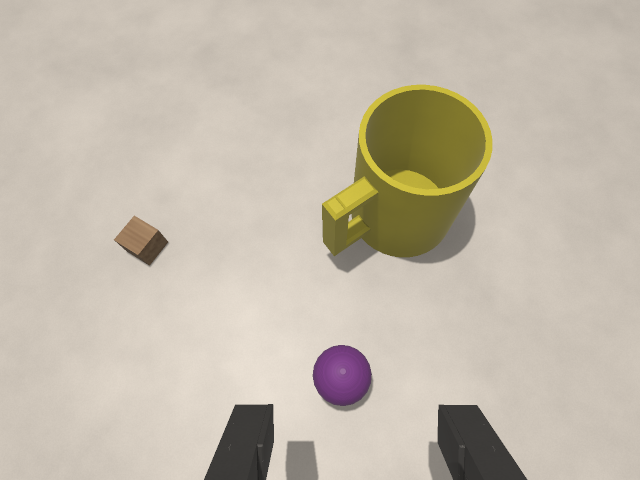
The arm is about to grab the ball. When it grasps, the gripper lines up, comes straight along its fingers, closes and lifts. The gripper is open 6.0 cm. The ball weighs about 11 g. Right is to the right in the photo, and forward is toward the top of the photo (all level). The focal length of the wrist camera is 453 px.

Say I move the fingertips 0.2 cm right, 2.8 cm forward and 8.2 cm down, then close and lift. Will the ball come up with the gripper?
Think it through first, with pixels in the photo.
Open fingertips: [296, 370] and [404, 370]
Their height above the table: 2.1 cm
Way in: clear.
The fingers overlap it by 1.3 cm from their tips.
Width at the pads: 3.1 cm
Once gripped, the pads press on it about 15° from head-on.
Weight: about 11 g
Center of mass: [342, 374]
The pads can hold that.
Answer: Yes

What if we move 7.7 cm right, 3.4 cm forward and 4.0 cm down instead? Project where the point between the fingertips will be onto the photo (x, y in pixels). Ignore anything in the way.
[511, 346]

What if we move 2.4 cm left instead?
[288, 422]

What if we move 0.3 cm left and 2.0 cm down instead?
[345, 423]

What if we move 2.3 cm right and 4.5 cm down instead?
[400, 424]
